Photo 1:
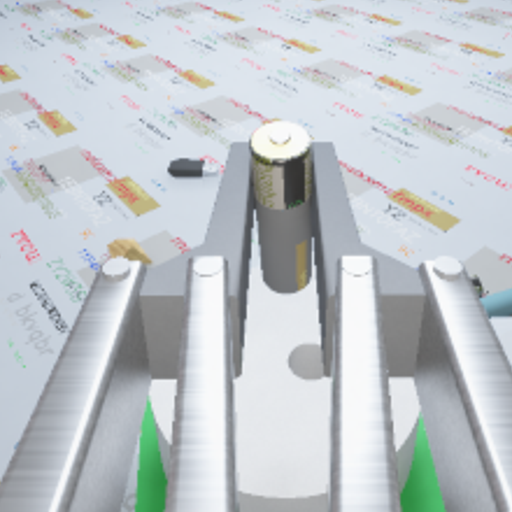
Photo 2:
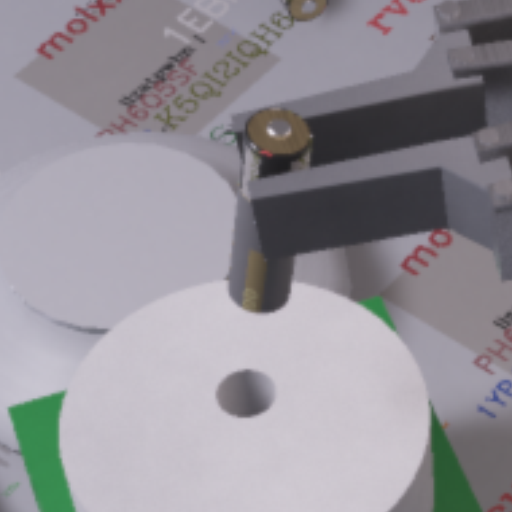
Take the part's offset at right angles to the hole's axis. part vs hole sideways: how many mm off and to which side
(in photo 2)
7 mm, right
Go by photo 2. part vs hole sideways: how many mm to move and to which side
7 mm, left
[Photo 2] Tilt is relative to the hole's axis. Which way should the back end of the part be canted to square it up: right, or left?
It should be canted left.
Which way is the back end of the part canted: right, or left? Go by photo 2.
It's canted right.
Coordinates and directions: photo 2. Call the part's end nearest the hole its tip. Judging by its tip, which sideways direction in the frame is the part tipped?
Left
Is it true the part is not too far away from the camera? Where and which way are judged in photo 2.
Yes
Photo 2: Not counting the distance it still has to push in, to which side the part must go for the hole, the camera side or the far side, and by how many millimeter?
To the far side, 7 mm.
